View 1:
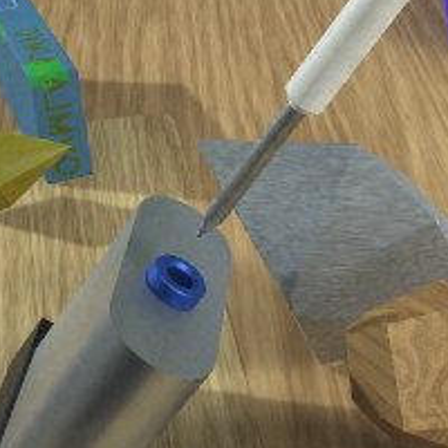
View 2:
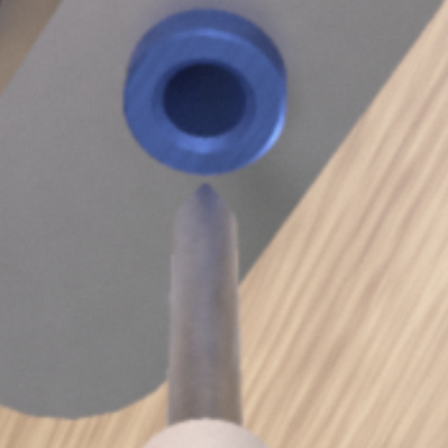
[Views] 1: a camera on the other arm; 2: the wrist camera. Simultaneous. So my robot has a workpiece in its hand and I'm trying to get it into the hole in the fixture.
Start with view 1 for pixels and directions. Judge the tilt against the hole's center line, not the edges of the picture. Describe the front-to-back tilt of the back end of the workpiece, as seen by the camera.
Leaning toward the camera
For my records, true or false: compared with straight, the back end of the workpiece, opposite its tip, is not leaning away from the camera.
True
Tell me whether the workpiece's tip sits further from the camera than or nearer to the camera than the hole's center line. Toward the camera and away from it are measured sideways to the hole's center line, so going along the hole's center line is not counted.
further
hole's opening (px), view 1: [181, 275]
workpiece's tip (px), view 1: [198, 236]
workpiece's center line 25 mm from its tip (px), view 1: [262, 153]
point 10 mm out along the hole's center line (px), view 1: [207, 242]
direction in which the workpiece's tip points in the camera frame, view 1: [-0.54, 0.68, 0.51]
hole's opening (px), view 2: [203, 105]
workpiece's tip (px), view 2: [205, 186]
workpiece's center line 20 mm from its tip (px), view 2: [204, 314]
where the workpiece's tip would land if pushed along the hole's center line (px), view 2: [211, 132]
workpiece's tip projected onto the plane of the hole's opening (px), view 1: [175, 266]
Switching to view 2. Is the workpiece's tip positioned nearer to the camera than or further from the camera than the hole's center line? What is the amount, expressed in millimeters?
2 mm further
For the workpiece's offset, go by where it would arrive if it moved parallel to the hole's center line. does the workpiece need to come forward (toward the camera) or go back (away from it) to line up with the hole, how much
forward, 2 mm
